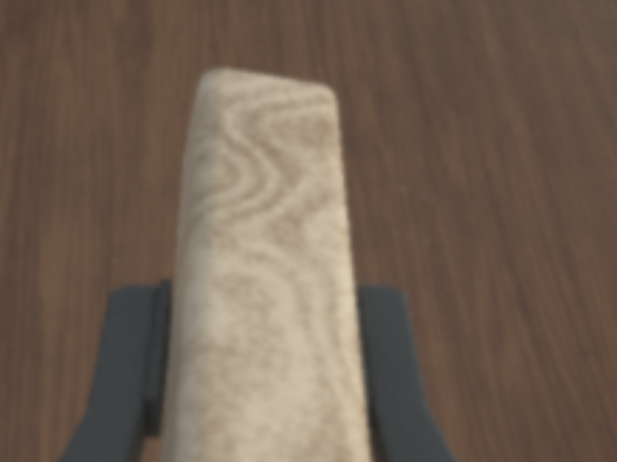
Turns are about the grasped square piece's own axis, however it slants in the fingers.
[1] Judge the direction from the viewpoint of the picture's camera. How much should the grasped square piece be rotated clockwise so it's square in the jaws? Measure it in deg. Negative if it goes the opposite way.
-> -11
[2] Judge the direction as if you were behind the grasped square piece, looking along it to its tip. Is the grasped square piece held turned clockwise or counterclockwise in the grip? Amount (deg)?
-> 11 degrees clockwise
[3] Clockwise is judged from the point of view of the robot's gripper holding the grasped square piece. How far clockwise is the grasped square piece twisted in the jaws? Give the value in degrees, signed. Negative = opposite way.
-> 11
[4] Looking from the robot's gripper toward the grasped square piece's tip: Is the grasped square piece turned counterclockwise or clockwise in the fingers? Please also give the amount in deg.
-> 11 degrees clockwise
